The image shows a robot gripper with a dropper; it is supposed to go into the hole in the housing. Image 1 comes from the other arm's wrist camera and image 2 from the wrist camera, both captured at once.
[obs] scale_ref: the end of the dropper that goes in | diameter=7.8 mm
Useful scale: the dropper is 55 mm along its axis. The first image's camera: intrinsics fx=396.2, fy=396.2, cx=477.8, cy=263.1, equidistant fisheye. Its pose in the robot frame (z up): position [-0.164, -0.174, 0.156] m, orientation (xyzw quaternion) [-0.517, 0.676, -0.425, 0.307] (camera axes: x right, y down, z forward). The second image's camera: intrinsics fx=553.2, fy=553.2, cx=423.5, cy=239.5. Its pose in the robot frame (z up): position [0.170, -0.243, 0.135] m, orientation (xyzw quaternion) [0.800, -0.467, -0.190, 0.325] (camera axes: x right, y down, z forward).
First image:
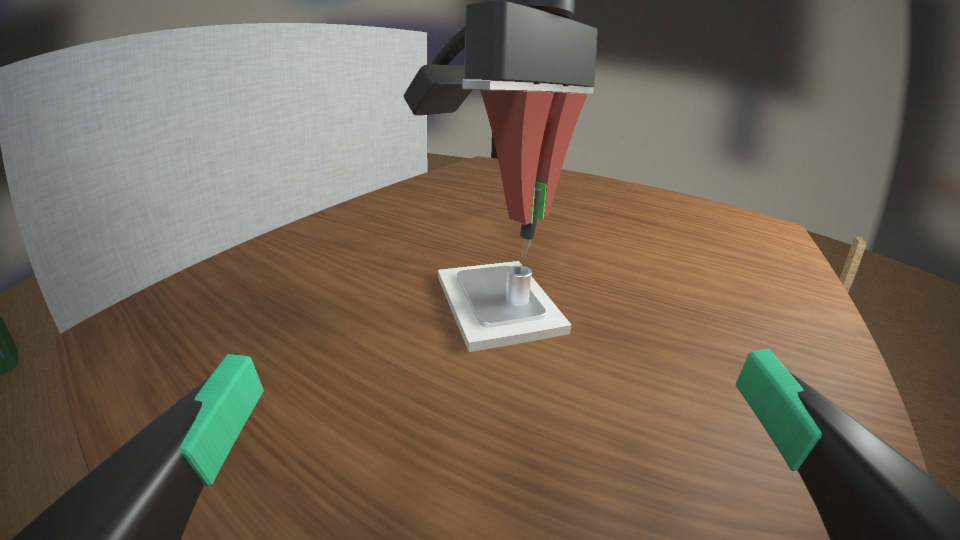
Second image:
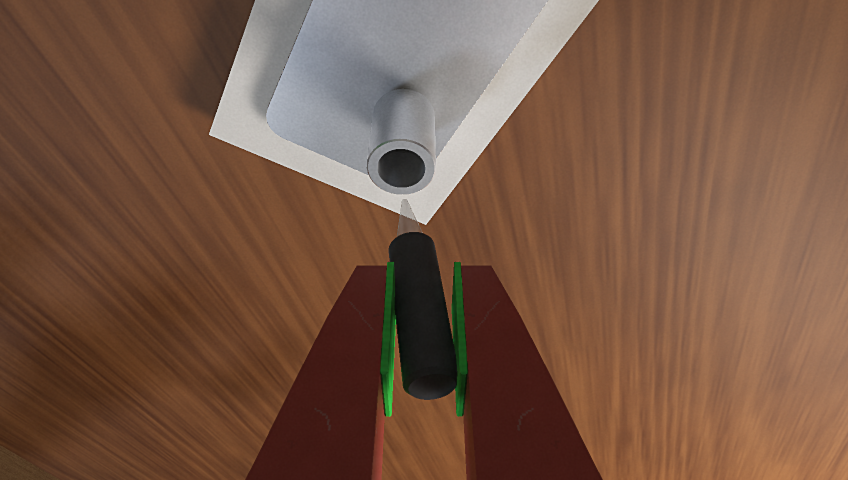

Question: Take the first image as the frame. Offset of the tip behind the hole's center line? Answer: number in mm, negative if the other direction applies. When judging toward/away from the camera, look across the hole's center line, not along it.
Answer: 0

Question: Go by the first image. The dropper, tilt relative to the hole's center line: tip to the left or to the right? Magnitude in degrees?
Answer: left, 4.1°

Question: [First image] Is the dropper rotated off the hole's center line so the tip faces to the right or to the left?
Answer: left

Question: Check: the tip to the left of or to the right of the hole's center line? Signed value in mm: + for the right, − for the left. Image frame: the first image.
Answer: +2

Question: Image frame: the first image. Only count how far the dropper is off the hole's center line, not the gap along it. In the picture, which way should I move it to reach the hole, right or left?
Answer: left

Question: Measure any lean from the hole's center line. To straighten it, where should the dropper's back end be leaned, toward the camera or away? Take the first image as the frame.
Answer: It should be leaned toward the camera.

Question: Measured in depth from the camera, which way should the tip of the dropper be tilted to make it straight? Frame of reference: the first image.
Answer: Away from the camera
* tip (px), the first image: [523, 258]
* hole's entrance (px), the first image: [519, 270]
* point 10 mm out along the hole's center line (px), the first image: [520, 259]
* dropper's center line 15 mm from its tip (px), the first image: [526, 239]
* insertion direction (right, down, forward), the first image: [-0.02, 0.89, 0.45]
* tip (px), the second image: [404, 201]
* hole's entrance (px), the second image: [401, 168]
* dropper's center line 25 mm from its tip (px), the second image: [415, 270]
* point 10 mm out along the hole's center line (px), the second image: [400, 192]
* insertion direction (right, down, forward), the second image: [0.00, -0.70, 0.72]
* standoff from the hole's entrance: 11 mm
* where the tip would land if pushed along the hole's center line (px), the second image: [405, 174]
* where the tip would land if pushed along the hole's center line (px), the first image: [522, 271]
